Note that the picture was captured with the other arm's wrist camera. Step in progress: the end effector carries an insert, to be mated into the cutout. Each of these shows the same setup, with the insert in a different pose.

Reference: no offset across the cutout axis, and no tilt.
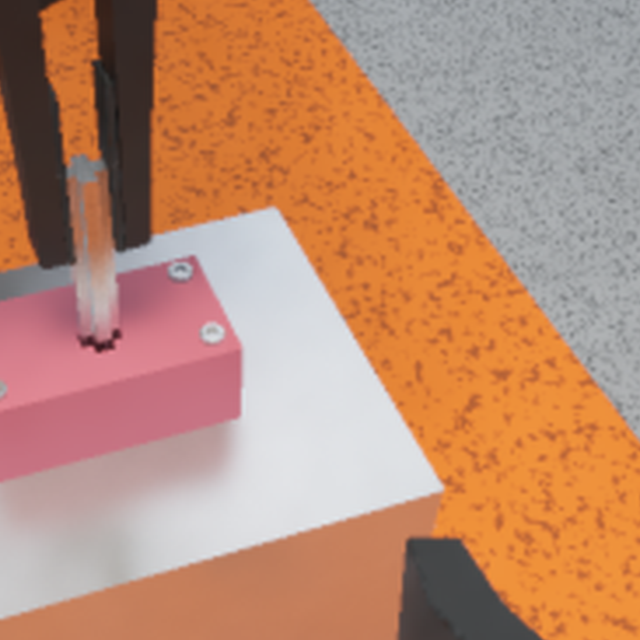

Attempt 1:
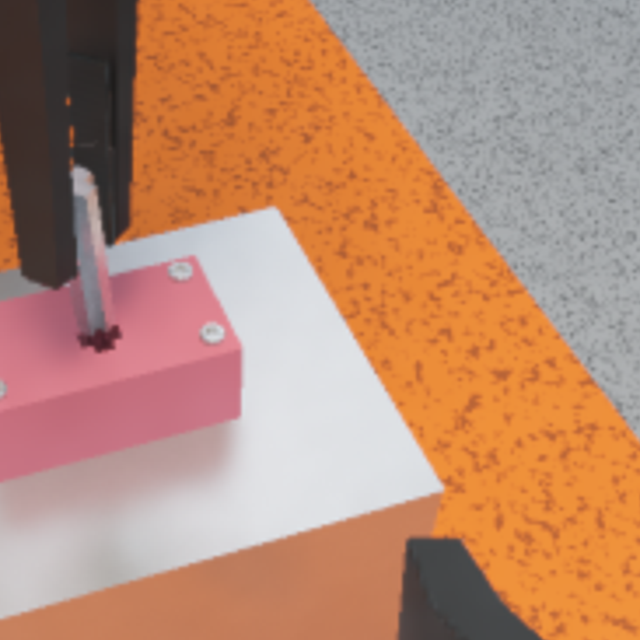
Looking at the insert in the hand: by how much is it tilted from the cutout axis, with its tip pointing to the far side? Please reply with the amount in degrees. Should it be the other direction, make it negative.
8
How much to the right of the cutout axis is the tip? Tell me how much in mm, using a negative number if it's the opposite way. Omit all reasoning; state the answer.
-0.7
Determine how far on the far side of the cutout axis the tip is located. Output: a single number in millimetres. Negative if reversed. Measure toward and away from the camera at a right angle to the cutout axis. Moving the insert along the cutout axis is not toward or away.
3.1
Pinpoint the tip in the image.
(95, 319)
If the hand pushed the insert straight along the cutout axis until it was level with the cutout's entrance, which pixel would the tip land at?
(95, 326)

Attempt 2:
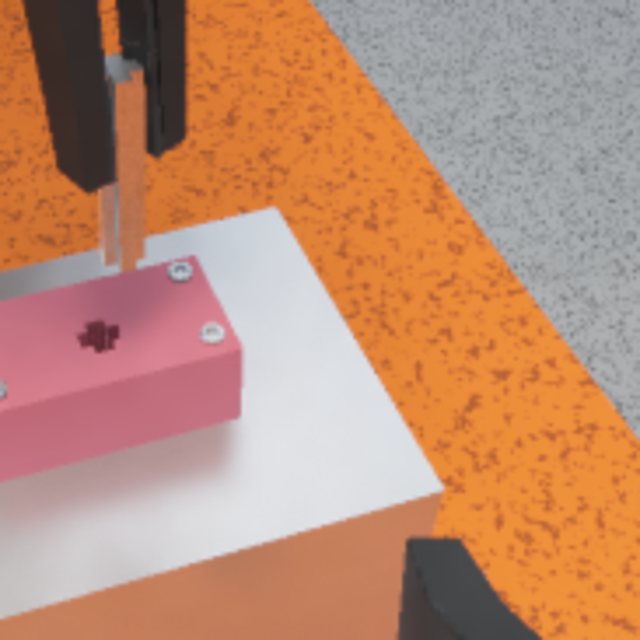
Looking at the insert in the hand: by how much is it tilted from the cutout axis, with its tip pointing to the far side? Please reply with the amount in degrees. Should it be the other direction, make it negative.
-1
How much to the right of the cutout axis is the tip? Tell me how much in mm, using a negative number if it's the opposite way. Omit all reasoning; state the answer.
6.4
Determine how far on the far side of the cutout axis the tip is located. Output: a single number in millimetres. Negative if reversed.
-4.8
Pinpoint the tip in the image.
(123, 257)
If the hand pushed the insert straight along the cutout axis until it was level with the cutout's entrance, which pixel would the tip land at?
(129, 349)

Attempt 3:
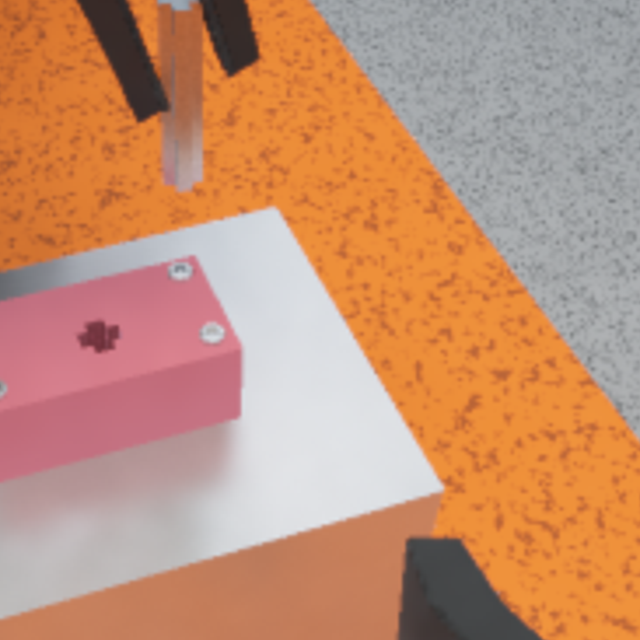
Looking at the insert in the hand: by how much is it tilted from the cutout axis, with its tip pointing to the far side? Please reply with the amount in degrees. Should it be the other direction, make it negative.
0
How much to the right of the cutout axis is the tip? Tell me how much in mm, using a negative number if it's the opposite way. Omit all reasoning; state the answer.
20.3
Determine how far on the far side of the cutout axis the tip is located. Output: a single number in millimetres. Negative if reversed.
26.8
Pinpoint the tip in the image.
(182, 178)
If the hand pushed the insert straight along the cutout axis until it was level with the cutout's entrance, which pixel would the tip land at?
(183, 252)

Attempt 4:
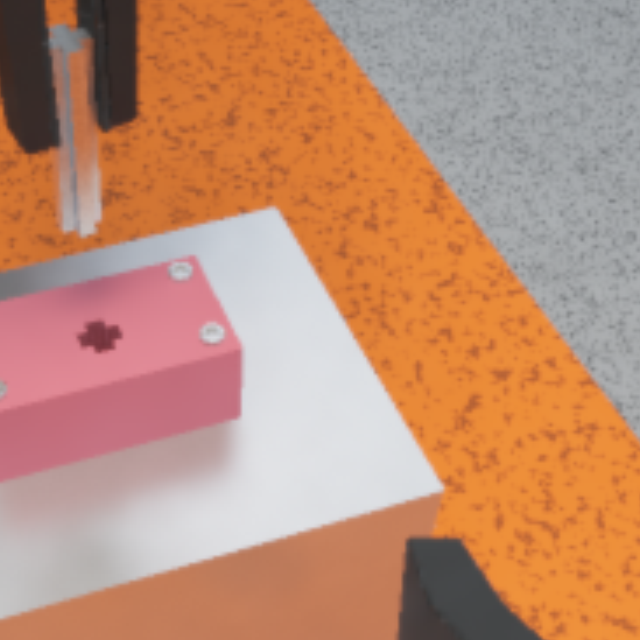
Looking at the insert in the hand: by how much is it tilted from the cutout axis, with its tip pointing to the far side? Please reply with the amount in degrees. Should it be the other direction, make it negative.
2
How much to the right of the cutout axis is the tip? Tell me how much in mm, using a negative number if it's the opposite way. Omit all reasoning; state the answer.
-1.9
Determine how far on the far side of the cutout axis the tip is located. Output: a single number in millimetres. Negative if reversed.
7.3
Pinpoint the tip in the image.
(79, 221)
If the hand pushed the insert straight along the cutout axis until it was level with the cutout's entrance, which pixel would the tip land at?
(89, 314)

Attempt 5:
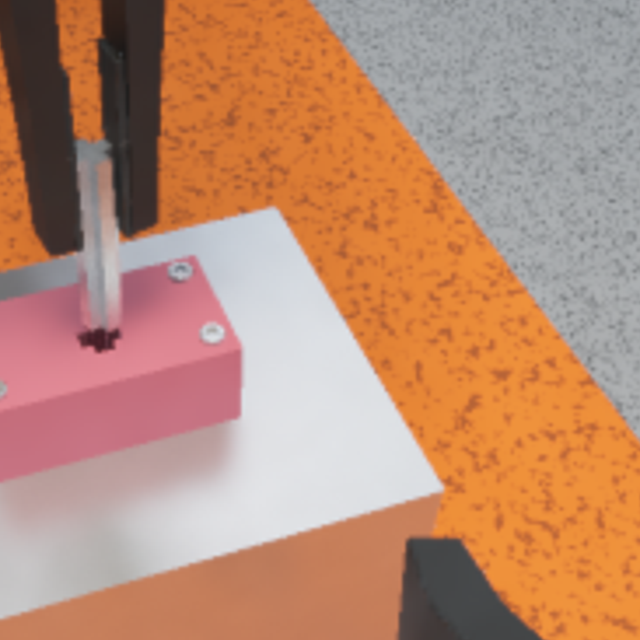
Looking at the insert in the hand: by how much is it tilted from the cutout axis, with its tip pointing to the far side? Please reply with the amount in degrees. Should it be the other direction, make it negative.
-2
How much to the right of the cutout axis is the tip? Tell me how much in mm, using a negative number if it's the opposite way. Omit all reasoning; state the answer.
1.0
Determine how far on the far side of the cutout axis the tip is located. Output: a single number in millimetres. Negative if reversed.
-0.9
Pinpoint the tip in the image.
(102, 318)
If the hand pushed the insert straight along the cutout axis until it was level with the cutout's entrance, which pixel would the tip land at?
(104, 338)

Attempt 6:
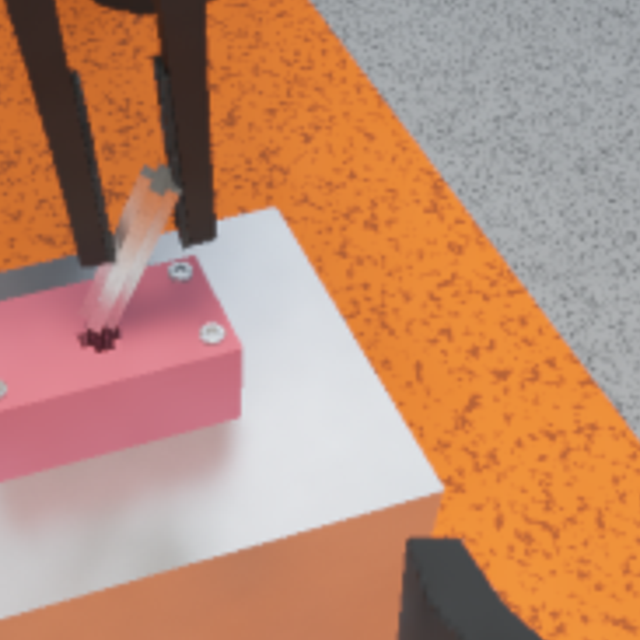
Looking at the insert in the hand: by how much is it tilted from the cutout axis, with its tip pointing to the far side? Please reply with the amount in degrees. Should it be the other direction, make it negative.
7
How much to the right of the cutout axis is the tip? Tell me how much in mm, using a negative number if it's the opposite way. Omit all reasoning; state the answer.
0.2
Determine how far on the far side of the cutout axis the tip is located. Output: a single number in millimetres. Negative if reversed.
2.0
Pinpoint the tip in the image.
(98, 317)
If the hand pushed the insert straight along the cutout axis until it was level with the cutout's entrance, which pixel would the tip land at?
(99, 329)

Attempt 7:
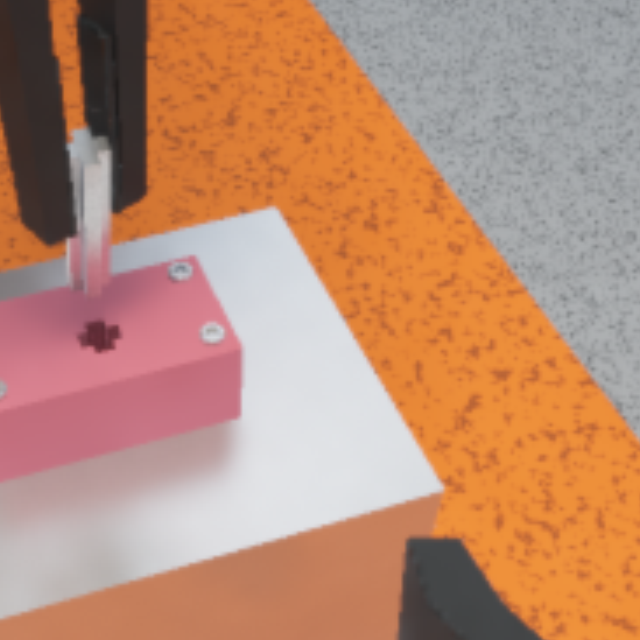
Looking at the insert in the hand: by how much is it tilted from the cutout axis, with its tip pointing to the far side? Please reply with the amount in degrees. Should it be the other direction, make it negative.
13
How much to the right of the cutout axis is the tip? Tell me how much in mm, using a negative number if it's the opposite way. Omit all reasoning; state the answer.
-1.2
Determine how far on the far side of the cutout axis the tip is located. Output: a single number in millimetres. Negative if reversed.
4.8
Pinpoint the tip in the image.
(88, 281)
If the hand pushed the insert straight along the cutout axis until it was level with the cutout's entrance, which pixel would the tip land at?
(92, 321)
